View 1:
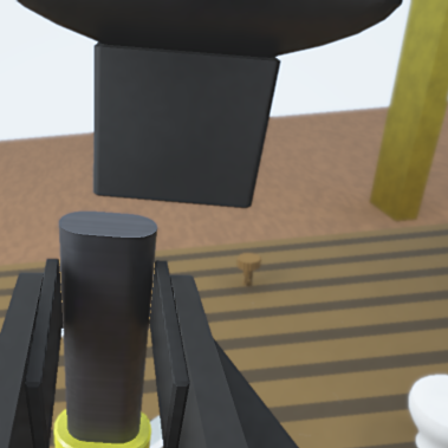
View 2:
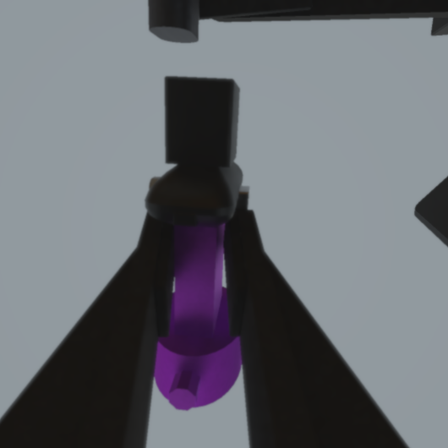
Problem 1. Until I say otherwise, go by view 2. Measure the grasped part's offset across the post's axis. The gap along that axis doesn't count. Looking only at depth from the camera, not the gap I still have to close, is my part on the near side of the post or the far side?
It's on the near side.
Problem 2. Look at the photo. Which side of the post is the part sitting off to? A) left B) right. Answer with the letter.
B
